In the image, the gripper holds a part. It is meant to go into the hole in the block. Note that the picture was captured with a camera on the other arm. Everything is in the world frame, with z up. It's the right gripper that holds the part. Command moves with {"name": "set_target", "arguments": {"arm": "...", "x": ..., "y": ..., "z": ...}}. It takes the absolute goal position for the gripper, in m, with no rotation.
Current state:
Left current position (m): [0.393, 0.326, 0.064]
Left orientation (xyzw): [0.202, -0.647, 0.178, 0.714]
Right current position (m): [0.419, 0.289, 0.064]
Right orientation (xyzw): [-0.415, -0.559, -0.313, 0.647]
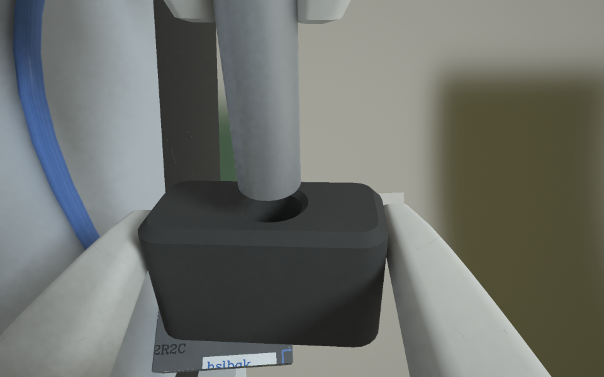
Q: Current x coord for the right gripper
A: 0.419
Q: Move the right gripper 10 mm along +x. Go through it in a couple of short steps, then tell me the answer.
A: Now at [0.419, 0.289, 0.064]
Move by [0.010, 0.000, 0.000]
x: 0.419 + 0.010 = 0.429
y: 0.289 + 0.000 = 0.289
z: 0.064 + 0.000 = 0.064
So: {"name": "set_target", "arguments": {"arm": "right", "x": 0.429, "y": 0.289, "z": 0.064}}
